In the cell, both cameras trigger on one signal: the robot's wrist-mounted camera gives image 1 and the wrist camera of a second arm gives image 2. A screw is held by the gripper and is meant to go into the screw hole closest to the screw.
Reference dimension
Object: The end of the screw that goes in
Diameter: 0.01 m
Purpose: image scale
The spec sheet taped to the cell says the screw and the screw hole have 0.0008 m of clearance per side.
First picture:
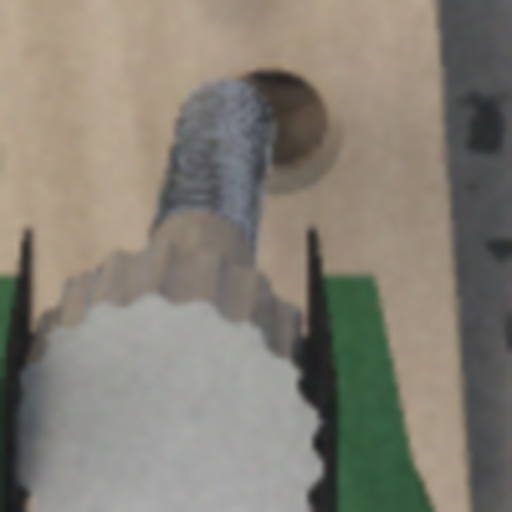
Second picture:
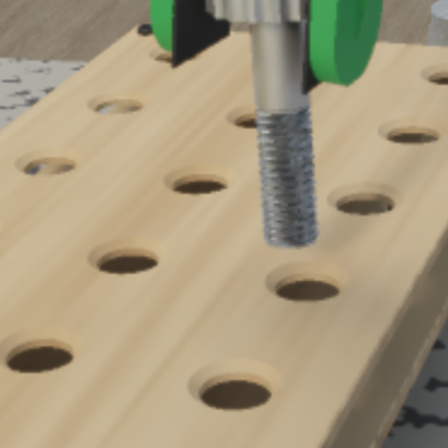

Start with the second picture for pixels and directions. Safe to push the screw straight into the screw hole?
Not yet. Swing the screw's rear end 3° closer to the camera, pivoting on its leading end. Move the screw 2.5 mm right and 5.1 mm closer to the camera. Then push it straight in.
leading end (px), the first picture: [226, 122]
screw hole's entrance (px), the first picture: [271, 128]
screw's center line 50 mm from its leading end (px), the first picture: [166, 437]
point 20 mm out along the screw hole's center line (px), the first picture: [265, 240]
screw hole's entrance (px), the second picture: [307, 280]
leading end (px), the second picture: [291, 239]
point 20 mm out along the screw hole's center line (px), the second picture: [303, 177]
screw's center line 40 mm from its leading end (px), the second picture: [277, 23]
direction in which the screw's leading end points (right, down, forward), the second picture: [0.09, 0.94, 0.32]
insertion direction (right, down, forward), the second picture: [0.08, 0.92, 0.37]
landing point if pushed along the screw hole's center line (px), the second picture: [292, 267]
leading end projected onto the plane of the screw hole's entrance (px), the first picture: [229, 94]
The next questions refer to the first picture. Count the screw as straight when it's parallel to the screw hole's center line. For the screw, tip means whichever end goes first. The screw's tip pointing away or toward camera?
away
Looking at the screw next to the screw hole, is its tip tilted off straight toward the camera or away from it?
Its tip is tilted off away from the camera.
